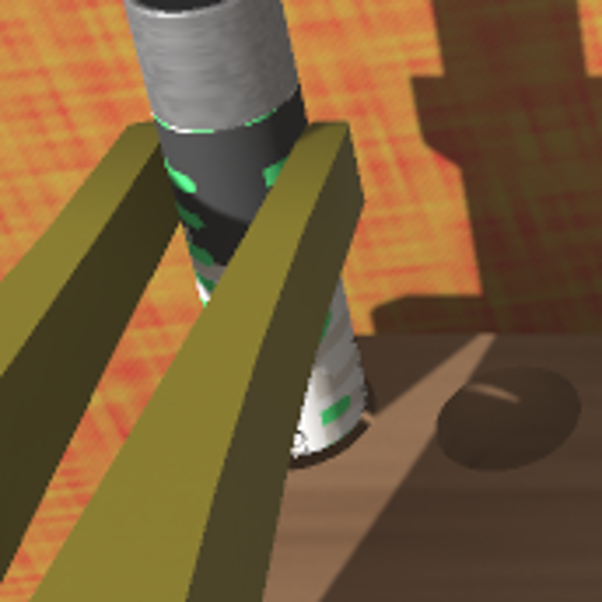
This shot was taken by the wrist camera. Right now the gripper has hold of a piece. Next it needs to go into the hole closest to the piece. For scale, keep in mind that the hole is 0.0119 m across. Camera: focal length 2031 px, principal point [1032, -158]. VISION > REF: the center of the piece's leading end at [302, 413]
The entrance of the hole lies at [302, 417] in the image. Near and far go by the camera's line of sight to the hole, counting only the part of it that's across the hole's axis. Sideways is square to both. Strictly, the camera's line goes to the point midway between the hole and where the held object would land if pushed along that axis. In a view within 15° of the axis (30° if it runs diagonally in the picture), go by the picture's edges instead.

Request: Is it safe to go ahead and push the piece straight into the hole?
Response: Yes. It's lined up and straight, so slide it straight in.

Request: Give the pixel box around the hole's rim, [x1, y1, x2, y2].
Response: [228, 366, 375, 470]

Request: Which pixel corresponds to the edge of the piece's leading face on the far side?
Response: [293, 374]

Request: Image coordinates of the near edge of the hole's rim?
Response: [314, 465]

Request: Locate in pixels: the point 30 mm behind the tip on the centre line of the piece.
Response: [233, 125]

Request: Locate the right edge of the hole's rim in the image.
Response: [375, 394]

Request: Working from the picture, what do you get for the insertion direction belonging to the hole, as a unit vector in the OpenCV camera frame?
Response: [0.00, 0.87, 0.49]

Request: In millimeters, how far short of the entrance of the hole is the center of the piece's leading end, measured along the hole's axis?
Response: 0 mm

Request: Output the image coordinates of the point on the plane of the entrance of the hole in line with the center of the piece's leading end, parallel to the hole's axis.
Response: [303, 414]

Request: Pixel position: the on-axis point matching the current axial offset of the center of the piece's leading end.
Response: [302, 415]
